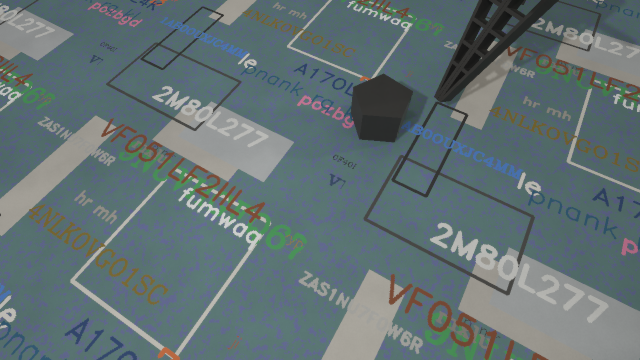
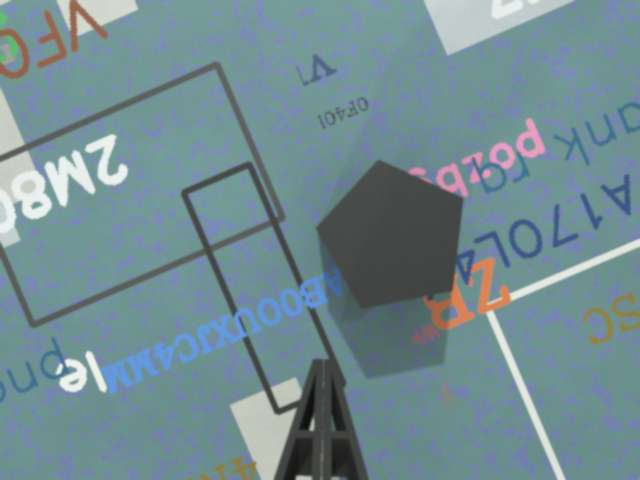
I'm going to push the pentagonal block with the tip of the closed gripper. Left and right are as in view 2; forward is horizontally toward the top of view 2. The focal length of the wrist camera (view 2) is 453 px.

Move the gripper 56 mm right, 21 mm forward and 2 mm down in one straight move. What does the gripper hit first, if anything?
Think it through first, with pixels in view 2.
Path of the gripper's tip: [323, 377] to [490, 314]
Height above the table: 15 mm to 14 mm
Nothing is in the way.
Answer: Nothing
